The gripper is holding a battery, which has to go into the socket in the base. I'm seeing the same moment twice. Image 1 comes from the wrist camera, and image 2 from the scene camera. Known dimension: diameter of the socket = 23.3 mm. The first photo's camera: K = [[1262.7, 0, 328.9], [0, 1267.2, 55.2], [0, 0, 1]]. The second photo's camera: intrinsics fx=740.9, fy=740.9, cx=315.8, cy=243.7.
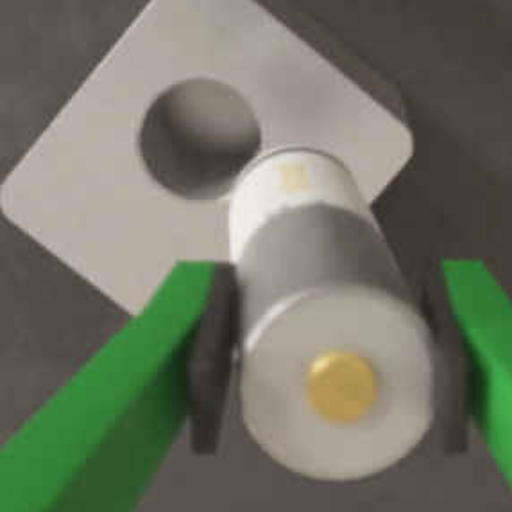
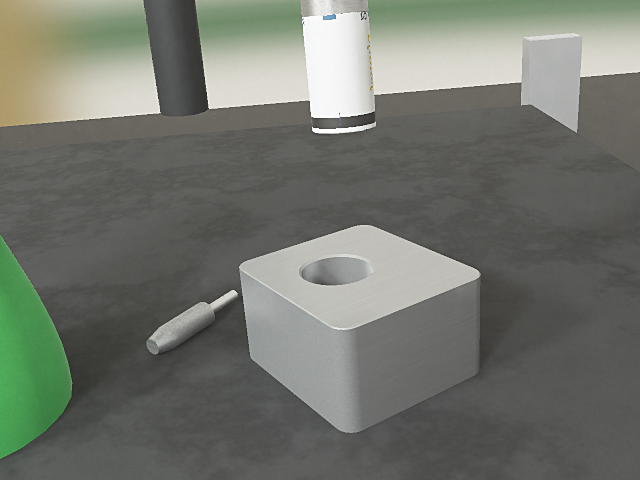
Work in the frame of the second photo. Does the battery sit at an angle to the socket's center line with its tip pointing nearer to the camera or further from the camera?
nearer
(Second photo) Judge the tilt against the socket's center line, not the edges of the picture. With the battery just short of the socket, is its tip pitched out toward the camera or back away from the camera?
Out toward the camera
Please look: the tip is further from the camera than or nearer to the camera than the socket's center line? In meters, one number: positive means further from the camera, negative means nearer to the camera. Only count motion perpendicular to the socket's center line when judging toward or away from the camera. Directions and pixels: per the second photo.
0.0185
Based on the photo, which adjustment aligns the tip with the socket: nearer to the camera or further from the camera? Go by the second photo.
nearer
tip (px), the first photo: x=296, y=210
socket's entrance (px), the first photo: x=200, y=142
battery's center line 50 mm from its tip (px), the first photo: x=324, y=318
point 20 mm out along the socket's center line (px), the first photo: x=188, y=170
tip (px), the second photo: x=344, y=129
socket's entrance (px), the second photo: x=336, y=268
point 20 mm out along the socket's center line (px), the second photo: x=332, y=211
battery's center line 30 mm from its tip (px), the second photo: x=336, y=34
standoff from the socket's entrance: 0.0418 m
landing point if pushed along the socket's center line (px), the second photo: x=351, y=246
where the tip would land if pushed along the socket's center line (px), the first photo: x=302, y=144
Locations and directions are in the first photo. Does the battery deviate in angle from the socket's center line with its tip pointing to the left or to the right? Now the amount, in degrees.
left, 5°
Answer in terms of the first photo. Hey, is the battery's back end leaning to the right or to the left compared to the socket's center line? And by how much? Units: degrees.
right, 5°
